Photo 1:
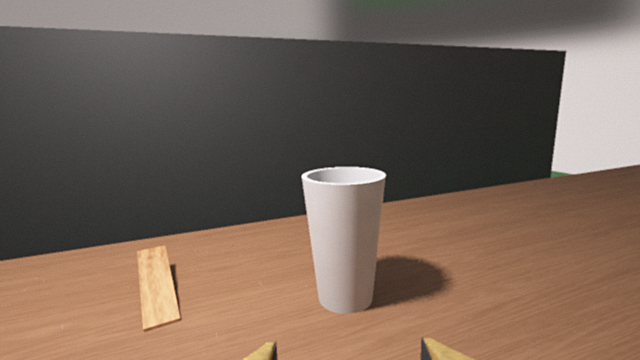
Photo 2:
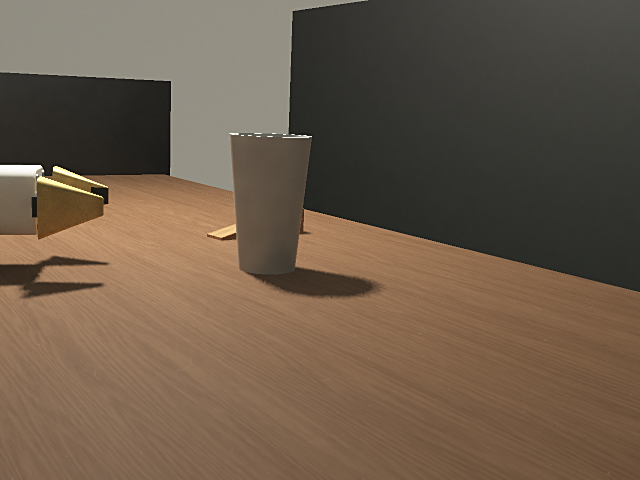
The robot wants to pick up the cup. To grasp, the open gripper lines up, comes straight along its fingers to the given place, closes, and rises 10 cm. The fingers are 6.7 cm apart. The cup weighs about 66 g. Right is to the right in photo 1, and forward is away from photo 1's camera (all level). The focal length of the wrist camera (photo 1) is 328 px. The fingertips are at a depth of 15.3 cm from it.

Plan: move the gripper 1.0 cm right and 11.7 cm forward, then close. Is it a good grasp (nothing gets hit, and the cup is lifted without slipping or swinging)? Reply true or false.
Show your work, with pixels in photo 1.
Open fingertips: (307, 248) and (389, 245)
Their height above the table: 5.5 cm
Way in: clear.
The fingers overlap it by 1.4 cm from their tips.
They meet a corner or a slope.
That's too steep for friction to hold.
Answer: false
